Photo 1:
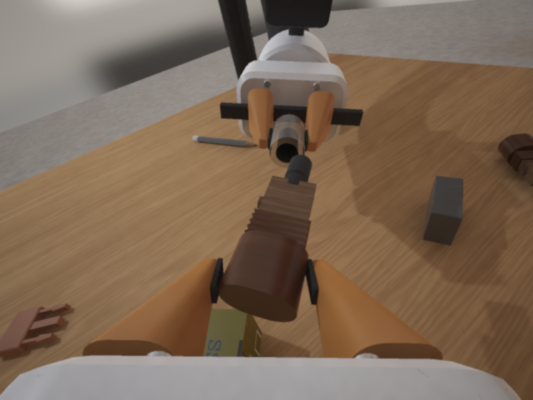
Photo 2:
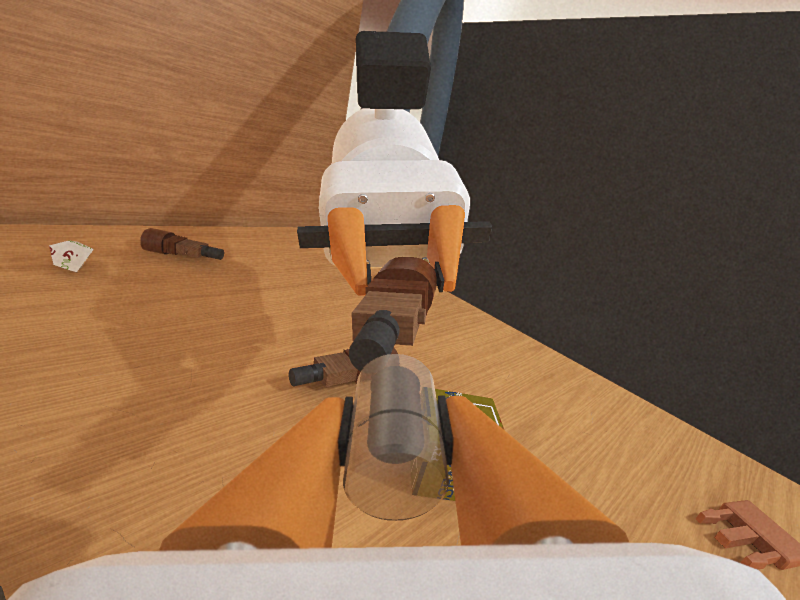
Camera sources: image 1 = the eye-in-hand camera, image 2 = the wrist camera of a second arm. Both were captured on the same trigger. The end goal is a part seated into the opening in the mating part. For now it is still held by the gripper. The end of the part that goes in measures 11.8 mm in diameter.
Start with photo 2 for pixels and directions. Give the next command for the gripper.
Tilt the part's back end 11 degrees left and 4 degrees towards the camera, pivoting on its tip. Move the part 0.008 m right and 0.001 m away from the camera. Then push it straight in.
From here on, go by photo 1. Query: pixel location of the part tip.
[301, 163]
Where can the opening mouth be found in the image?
[286, 153]
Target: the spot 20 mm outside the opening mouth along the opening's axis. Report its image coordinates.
[285, 173]
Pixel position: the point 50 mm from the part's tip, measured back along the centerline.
[277, 237]
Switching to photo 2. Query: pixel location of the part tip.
[367, 356]
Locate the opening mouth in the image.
[395, 386]
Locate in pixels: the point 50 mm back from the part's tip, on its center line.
[398, 299]
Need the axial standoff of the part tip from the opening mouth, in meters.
0.012 m
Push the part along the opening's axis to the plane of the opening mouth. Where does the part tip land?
[364, 381]
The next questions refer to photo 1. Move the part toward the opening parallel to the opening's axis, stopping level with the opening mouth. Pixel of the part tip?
[301, 151]
